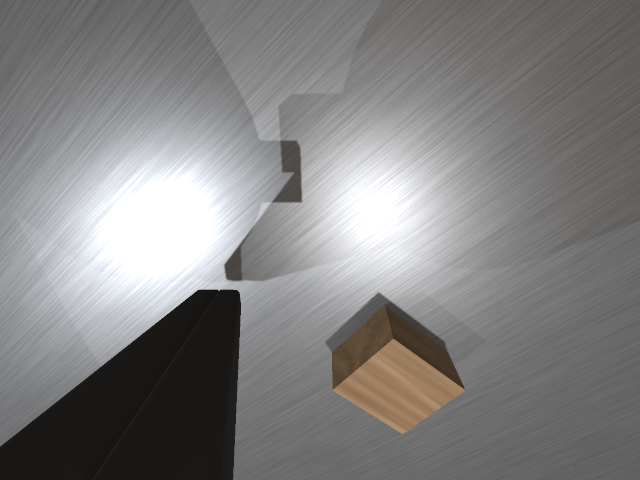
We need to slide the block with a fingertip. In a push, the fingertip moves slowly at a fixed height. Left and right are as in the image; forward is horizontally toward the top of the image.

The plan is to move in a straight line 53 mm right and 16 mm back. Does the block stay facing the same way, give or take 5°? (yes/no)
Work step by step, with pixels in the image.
The push goes from (220, 296) to (384, 339).
In the image, it goes mostly right.
The center of mass is at (393, 369).
The push's line passes above the center of mass.
Pushing right, above the center of mass, turns it clockwise.
Answer: no
